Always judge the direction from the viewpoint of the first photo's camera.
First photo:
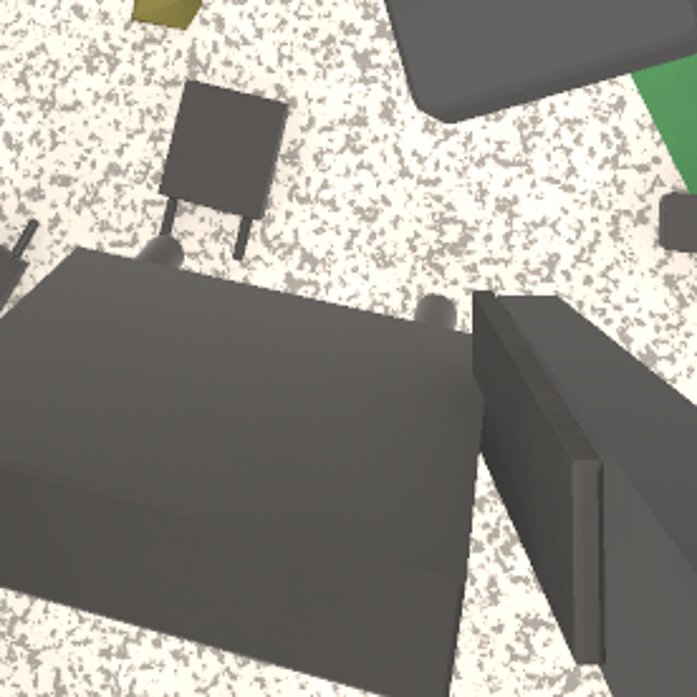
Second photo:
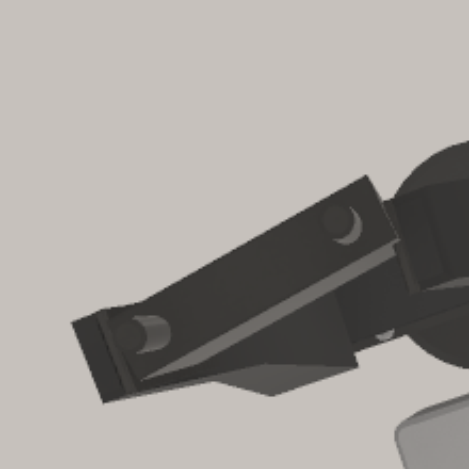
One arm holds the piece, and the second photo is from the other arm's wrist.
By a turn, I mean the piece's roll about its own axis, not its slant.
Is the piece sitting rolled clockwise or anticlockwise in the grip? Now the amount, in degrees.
clockwise, 9°

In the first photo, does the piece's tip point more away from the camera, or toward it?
away

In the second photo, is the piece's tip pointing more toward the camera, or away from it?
toward

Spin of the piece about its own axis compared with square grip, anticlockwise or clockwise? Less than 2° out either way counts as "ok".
clockwise
